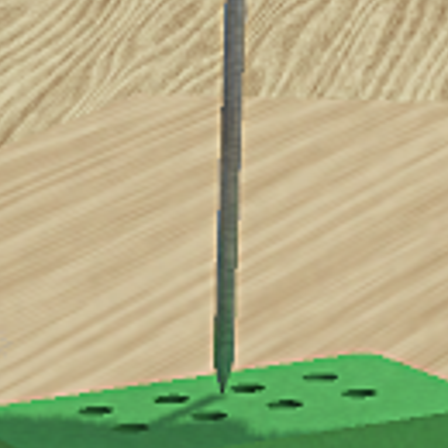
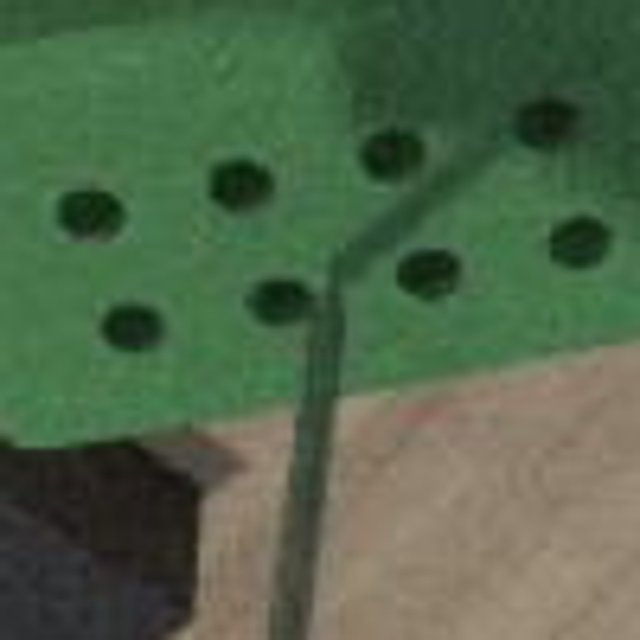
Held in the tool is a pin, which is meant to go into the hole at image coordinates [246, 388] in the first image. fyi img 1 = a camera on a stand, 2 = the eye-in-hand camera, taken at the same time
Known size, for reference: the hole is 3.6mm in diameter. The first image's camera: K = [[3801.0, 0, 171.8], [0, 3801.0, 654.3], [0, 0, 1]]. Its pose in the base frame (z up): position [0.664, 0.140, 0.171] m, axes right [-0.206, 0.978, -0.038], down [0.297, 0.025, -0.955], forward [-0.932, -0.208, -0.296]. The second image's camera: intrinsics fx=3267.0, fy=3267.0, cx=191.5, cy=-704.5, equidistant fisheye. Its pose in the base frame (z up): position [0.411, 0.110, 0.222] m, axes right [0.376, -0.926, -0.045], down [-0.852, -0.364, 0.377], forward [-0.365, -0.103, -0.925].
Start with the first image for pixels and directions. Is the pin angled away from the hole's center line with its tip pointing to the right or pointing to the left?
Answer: left
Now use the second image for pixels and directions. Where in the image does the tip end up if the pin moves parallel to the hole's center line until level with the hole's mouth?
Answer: (333, 278)
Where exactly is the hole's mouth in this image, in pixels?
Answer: (280, 302)
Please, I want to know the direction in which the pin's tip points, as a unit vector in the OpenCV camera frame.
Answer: [0.11, -0.37, 0.92]
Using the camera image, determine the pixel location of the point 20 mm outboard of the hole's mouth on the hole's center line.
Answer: (271, 558)
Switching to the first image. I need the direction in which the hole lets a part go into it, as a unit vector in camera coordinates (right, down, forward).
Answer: [0.04, 0.95, 0.30]
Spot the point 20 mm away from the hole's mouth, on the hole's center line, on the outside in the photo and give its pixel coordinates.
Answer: (239, 187)
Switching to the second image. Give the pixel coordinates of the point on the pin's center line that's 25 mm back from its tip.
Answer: (291, 606)
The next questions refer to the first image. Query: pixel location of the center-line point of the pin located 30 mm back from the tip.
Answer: (232, 87)
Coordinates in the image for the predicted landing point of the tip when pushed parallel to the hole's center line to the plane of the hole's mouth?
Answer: (222, 394)
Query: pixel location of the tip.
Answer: (222, 392)
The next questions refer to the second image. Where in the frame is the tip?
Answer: (333, 280)
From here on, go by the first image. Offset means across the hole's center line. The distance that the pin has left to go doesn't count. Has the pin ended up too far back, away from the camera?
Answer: No
